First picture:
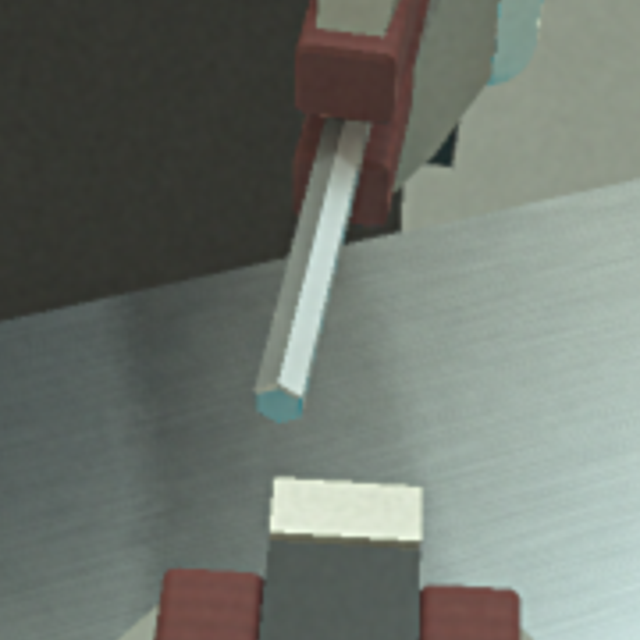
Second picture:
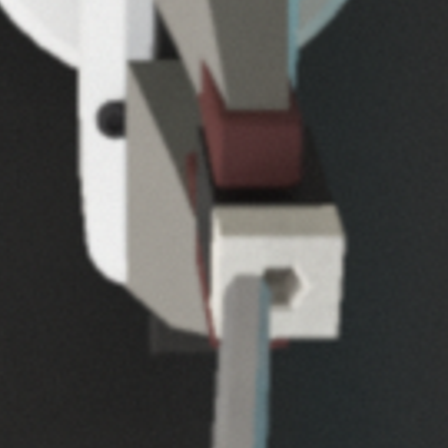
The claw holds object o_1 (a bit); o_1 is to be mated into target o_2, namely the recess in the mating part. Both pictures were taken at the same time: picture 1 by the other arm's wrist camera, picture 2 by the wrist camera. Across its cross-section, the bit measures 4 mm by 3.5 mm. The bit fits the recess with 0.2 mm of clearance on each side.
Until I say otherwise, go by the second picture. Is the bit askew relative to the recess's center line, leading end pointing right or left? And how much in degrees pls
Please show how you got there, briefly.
Leading end at [247, 289]
20 mm back along its center line: [240, 439]
If it were straight, that would be at [275, 417]
The difference has a component of 39.7 px left
At about 12.98 px/mm, that's 39.7 / 12.98 = 3.1 mm
Its rear end leans asin(3.1 / 20) = 9° that way, so its leading end points right
Answer: 9 deg right
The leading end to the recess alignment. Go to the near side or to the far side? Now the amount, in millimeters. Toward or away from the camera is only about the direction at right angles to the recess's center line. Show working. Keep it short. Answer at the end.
The second picture: leading end at [247, 289], recess at [279, 288]
The first picture: leading end at [277, 405], recess at [344, 542]
Let g be the gap along the axis, d the offset away from the second picture's camera, and s the offset to the right in the second picture
s ≈ -2.8 mm
In the second picture it looks -0.5 mm out along the axis: 0.5 g + 0.87 d + 0.01 s = -0.5
In the first picture it looks 9.8 mm out along the axis: 0.65 g - 0.18 d - 0.74 s = 9.8
Solving: g = 10.1 mm, d = -6.4 mm
Answer: 6.4 mm to the far side
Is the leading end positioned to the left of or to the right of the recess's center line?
left
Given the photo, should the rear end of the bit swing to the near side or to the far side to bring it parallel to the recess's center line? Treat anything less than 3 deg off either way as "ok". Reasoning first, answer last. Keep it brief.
If it were straight, the bit would be seen about 30° from end-on
It's seen about 35° from end-on
Its rear end leans 35 - 30 = 5° to the far side, so its leading end points to the near side
Answer: near side
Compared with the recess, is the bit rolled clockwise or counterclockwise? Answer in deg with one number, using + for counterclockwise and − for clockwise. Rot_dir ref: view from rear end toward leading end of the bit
0
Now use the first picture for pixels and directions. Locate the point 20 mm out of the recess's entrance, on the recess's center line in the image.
[354, 377]
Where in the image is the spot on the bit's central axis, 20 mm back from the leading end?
[321, 231]
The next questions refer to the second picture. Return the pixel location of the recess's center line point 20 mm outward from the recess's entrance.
[308, 406]
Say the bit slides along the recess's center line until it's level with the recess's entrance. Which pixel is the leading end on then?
[235, 233]
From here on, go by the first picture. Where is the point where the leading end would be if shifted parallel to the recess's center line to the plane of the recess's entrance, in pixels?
[268, 492]
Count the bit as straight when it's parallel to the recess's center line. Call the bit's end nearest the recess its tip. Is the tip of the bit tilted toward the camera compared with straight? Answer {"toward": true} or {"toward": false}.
{"toward": false}
